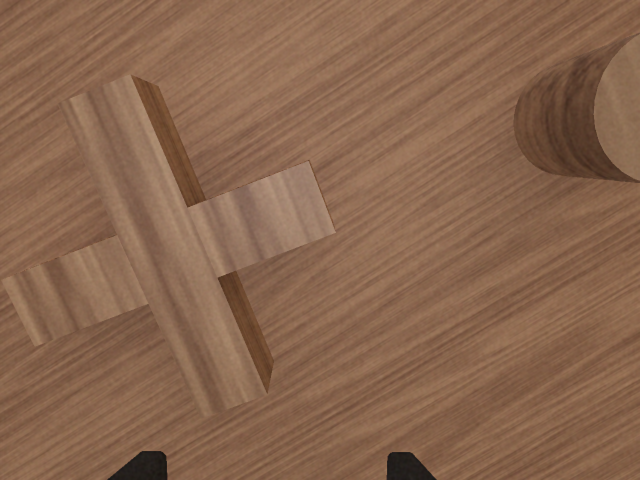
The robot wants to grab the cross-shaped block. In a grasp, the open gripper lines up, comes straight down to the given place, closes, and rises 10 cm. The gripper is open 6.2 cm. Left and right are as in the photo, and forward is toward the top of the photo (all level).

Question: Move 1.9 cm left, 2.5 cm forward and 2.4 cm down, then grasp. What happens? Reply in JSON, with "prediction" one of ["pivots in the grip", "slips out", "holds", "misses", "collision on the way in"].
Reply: {"prediction": "holds"}
